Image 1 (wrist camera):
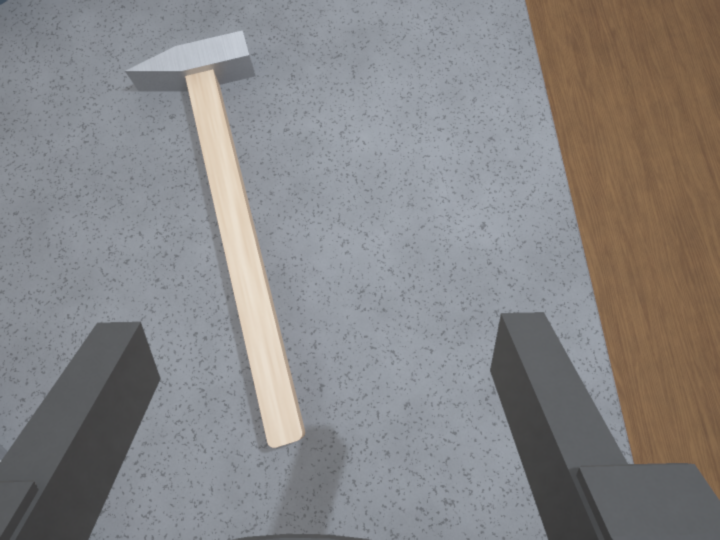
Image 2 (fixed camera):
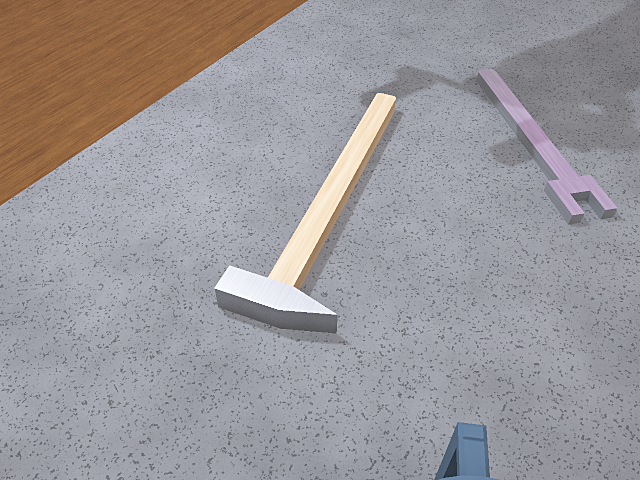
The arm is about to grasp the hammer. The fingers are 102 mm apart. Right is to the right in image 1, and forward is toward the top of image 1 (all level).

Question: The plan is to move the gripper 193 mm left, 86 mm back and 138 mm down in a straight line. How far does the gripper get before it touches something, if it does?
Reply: About 232 mm
